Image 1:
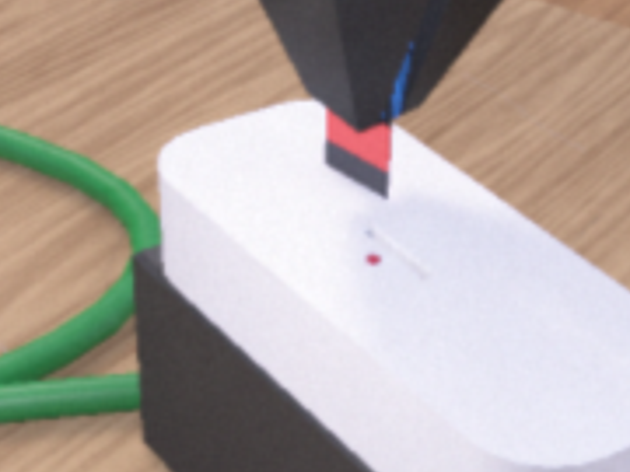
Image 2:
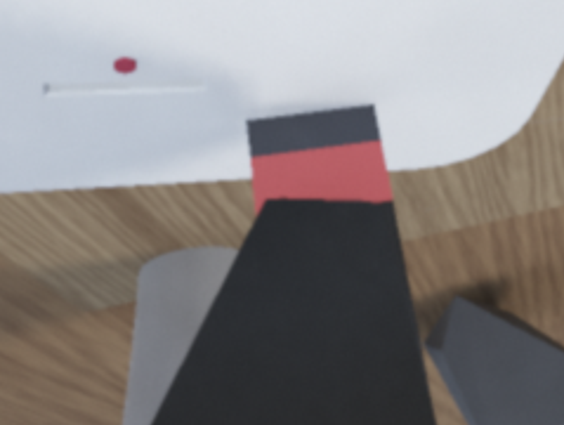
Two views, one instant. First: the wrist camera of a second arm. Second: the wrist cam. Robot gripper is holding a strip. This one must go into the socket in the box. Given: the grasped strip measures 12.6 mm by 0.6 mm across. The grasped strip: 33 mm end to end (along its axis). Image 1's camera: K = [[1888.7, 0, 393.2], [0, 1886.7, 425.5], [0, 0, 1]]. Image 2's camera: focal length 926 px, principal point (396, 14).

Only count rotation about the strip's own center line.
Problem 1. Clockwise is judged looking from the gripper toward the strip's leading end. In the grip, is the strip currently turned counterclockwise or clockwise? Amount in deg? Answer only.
clockwise, 2.7°

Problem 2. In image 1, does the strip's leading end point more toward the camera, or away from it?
away
